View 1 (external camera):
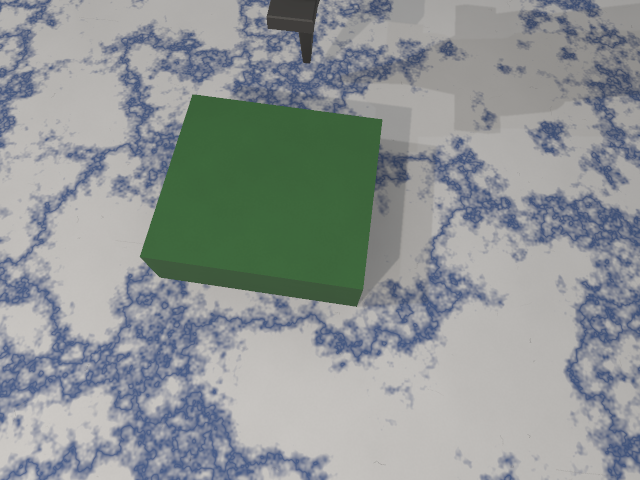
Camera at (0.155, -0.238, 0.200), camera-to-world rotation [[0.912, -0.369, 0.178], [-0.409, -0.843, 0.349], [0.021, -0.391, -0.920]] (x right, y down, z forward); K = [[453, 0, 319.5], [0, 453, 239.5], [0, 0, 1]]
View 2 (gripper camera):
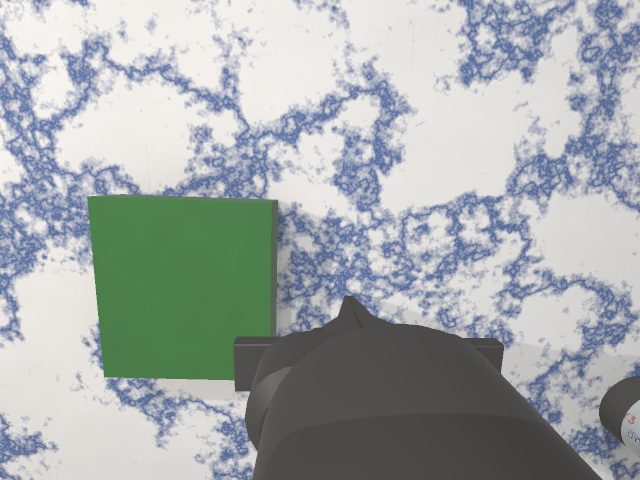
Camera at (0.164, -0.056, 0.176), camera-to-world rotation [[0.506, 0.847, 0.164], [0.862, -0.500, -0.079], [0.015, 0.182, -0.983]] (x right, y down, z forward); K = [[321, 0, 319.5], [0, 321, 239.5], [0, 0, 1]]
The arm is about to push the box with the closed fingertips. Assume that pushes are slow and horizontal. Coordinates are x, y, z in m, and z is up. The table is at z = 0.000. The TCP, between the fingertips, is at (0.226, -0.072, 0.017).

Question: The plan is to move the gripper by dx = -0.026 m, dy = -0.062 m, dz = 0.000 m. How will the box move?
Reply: It slides, and turns clockwise by about 15° (seen from above).

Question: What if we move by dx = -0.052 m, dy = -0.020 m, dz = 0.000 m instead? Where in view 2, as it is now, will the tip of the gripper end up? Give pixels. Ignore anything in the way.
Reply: (263, 232)

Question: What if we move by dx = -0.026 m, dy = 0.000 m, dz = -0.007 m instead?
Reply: (323, 253)

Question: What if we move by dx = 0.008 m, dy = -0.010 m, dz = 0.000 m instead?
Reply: (339, 320)
